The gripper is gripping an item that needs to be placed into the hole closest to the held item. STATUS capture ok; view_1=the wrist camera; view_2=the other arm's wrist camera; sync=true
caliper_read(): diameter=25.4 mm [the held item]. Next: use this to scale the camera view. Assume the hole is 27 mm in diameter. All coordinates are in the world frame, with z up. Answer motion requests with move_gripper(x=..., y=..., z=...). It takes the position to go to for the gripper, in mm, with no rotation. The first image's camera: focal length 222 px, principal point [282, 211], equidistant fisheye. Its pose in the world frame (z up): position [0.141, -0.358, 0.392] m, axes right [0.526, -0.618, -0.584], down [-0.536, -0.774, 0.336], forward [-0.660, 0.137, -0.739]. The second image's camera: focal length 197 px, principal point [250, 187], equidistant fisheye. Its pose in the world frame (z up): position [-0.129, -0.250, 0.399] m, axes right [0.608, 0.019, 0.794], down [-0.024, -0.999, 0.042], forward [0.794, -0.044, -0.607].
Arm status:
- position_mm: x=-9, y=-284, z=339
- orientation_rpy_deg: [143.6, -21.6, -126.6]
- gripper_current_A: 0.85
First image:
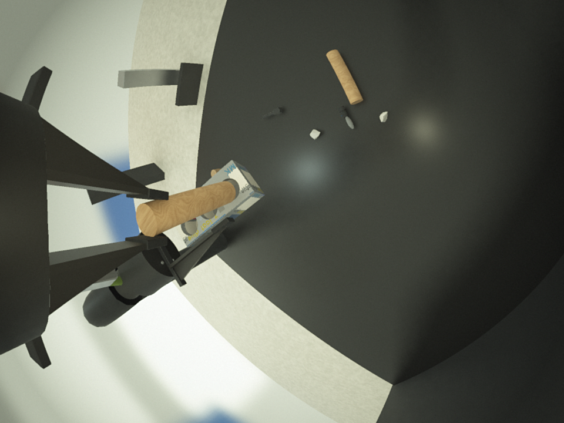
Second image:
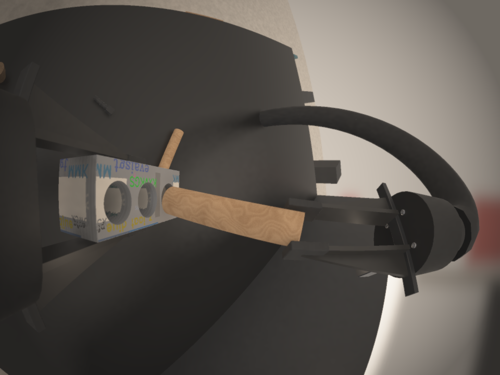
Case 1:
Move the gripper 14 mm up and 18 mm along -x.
move_gripper(x=-27, y=-284, z=353)
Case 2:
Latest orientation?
[143.6, -21.6, -126.6]
